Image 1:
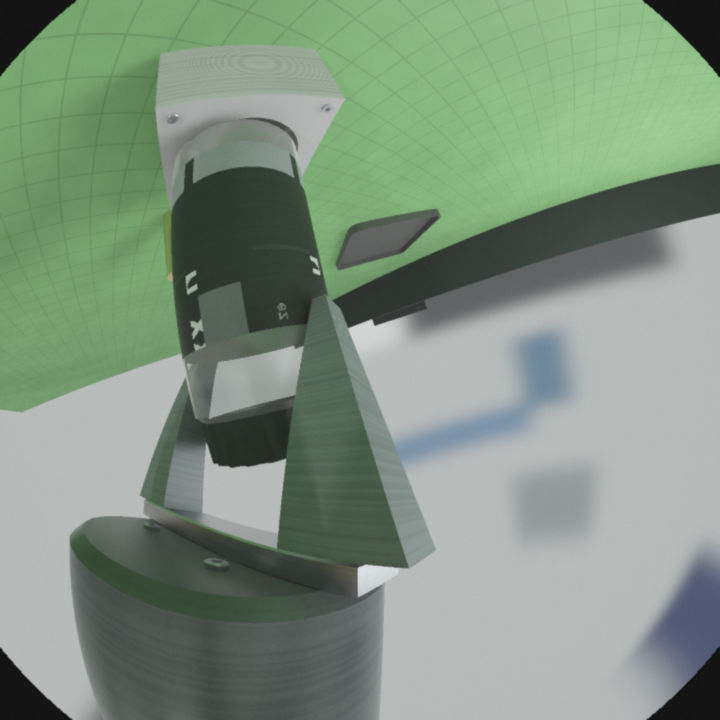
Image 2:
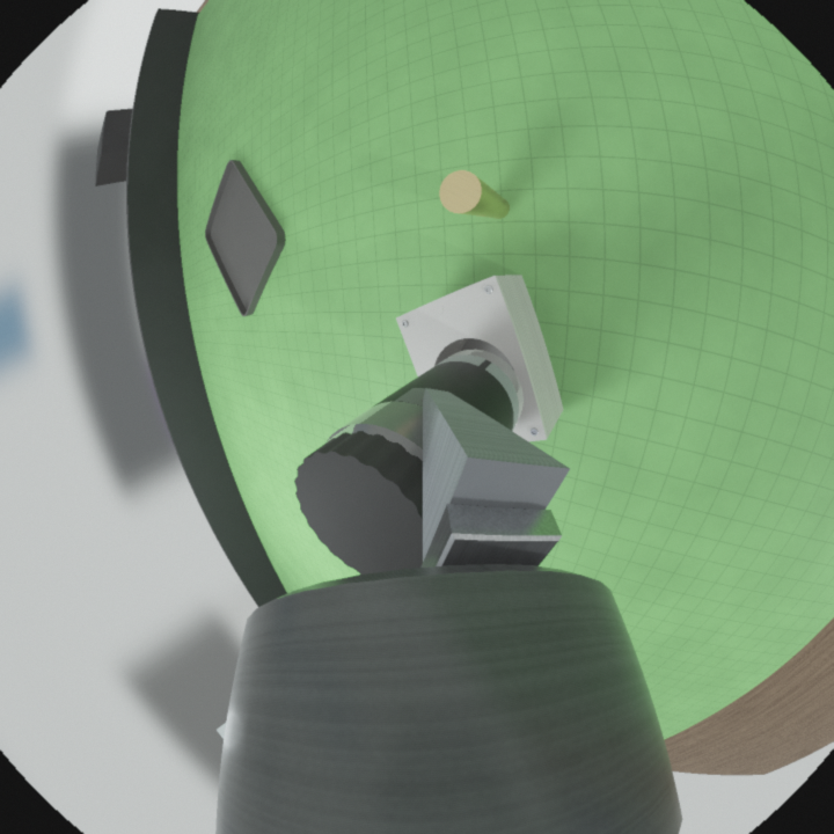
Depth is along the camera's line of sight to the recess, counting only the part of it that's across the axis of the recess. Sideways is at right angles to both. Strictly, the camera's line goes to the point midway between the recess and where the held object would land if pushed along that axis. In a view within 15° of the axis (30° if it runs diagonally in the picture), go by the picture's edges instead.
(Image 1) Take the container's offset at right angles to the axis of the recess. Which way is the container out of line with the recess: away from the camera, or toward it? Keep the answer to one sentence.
It is out of line toward the camera.
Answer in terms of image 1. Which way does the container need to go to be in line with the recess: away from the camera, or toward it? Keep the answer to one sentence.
It needs to go away from the camera.
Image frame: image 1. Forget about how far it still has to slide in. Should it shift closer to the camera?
No
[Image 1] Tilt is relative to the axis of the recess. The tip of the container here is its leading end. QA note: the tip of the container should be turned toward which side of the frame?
Left
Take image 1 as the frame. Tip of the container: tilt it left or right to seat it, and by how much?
Left by 7°
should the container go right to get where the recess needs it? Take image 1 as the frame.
yes
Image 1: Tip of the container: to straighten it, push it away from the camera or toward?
Toward
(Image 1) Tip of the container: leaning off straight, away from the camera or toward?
Away
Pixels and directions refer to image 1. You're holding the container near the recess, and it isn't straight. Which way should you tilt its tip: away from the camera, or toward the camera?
toward
